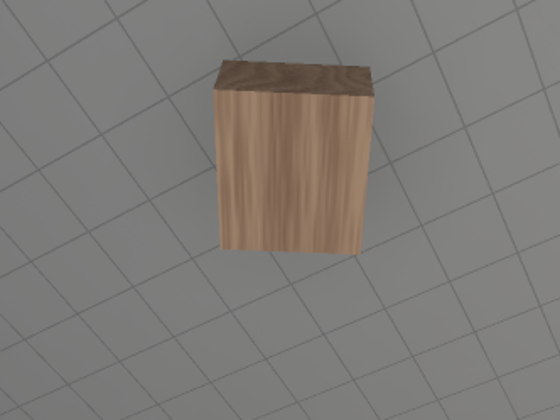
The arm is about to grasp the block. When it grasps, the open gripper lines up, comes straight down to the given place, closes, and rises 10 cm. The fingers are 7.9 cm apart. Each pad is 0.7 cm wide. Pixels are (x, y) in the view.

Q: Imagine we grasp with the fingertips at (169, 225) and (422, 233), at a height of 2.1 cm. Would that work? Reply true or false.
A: true
